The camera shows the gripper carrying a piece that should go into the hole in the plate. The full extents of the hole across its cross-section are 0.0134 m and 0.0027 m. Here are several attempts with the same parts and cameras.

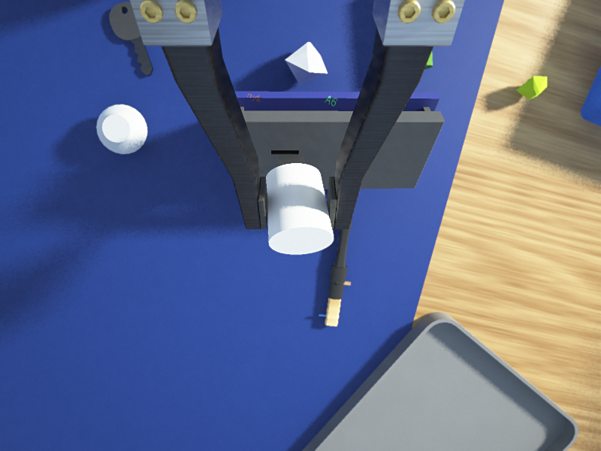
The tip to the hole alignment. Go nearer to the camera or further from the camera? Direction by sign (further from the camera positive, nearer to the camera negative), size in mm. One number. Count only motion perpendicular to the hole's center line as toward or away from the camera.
-1.4
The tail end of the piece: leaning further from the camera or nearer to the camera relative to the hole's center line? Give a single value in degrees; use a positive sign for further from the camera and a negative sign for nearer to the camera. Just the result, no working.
-7
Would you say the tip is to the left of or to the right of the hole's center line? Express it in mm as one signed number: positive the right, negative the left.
2.6
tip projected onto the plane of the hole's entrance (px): (290, 154)

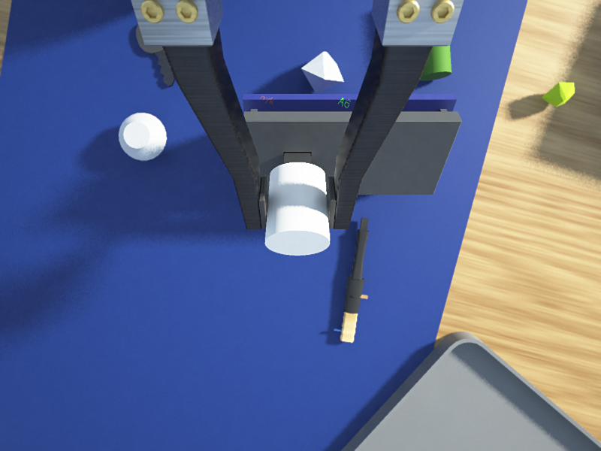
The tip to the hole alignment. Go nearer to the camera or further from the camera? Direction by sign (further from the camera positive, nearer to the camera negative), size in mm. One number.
0.0
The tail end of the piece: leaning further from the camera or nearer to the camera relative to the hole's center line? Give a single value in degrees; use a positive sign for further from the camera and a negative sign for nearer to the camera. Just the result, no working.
0
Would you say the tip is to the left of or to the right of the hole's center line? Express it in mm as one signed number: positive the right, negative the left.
0.0
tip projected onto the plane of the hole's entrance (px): (297, 154)

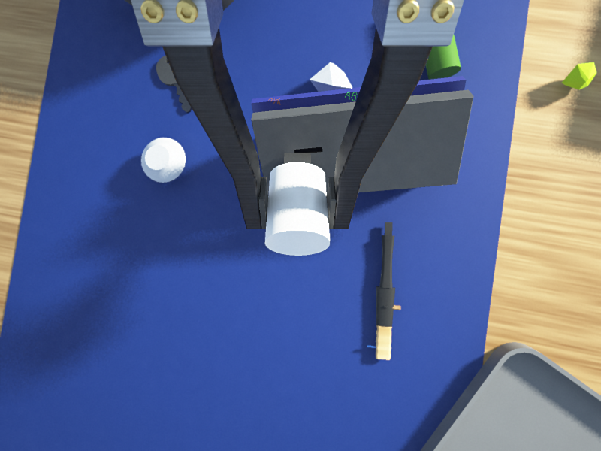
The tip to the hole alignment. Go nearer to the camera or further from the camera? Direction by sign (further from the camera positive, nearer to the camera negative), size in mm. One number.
-1.8
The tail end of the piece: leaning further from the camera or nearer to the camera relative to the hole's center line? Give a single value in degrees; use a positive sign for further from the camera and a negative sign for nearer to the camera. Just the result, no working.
8
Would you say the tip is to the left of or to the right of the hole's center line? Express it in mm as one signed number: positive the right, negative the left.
-5.2
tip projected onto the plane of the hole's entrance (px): (297, 153)

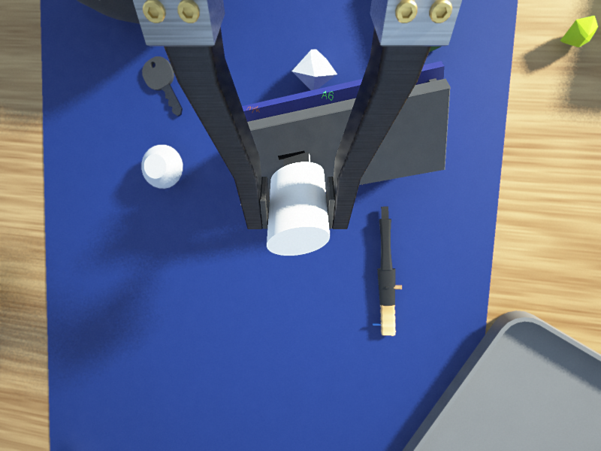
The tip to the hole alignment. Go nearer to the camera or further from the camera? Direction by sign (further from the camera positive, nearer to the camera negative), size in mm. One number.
0.2
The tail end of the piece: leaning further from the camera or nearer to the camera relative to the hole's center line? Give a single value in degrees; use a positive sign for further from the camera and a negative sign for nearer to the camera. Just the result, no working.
-2
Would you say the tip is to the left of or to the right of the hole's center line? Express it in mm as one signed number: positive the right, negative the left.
2.5
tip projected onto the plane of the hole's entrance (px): (296, 155)

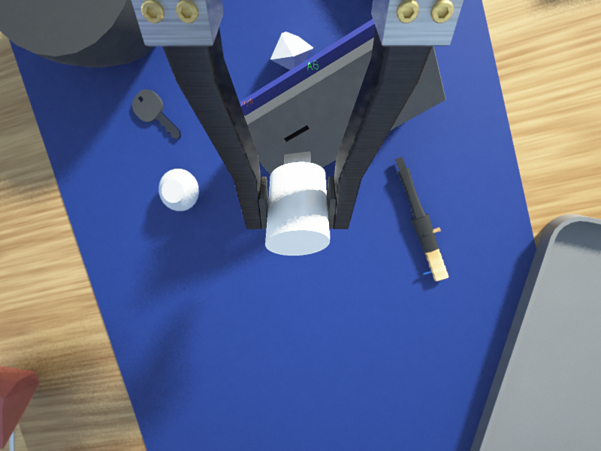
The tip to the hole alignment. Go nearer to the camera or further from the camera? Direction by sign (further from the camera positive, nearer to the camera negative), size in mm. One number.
-2.7
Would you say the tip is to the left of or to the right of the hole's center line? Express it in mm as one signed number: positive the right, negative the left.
-2.9
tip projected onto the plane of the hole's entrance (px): (292, 140)

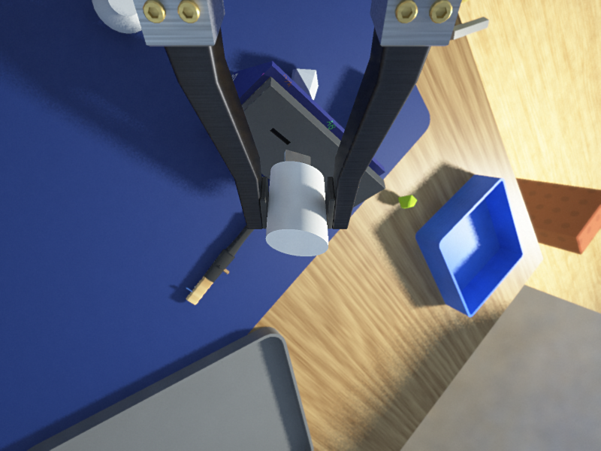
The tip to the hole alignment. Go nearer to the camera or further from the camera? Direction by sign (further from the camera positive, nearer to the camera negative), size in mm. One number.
8.8
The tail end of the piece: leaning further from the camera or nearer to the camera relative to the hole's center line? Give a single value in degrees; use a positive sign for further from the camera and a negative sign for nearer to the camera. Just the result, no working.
0
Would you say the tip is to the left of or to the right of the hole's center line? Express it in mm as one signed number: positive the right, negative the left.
8.9
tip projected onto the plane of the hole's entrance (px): (297, 123)
